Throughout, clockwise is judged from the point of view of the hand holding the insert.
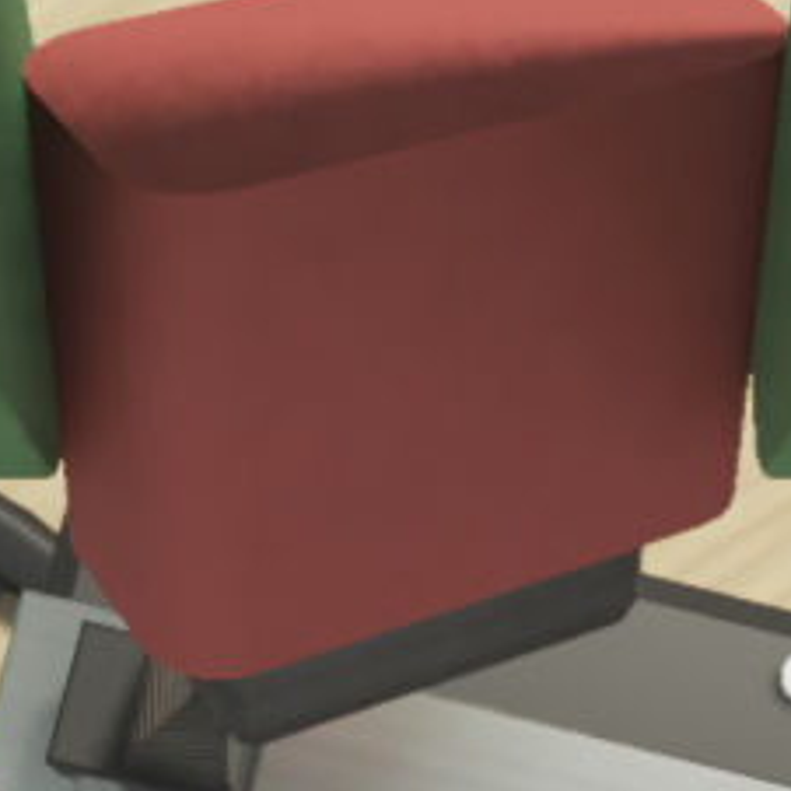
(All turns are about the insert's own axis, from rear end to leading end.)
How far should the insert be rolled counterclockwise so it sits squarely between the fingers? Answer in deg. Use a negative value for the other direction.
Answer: -28
